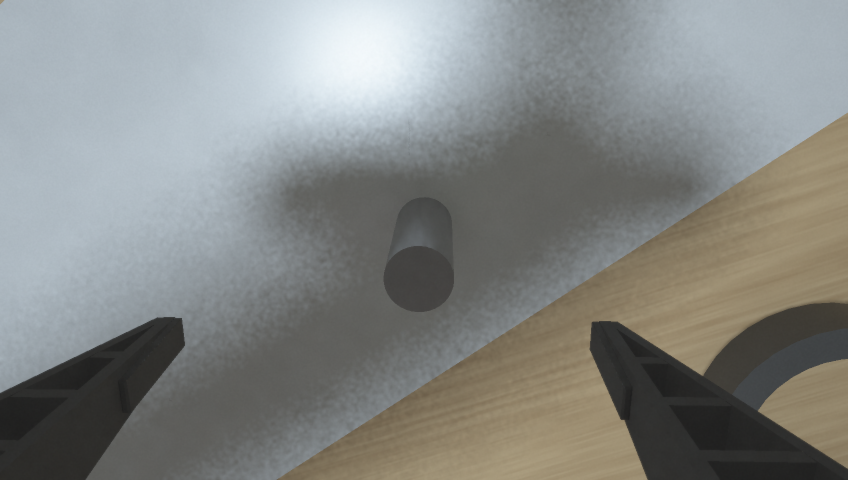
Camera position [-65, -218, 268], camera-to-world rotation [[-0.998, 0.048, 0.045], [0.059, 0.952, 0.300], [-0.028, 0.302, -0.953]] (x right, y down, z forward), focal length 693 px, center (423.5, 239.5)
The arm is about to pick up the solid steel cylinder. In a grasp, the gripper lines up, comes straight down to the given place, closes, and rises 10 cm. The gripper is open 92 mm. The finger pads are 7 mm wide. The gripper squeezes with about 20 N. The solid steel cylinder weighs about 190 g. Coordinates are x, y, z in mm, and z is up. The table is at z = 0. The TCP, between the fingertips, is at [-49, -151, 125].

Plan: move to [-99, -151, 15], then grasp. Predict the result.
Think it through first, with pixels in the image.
Open fingertips: [419, 202] and [666, 203]
Their height above the table: 15 mm
Way in: a finger hits the solid steel cylinder at [410, 246].
Answer: A finger hits the solid steel cylinder on the way in.
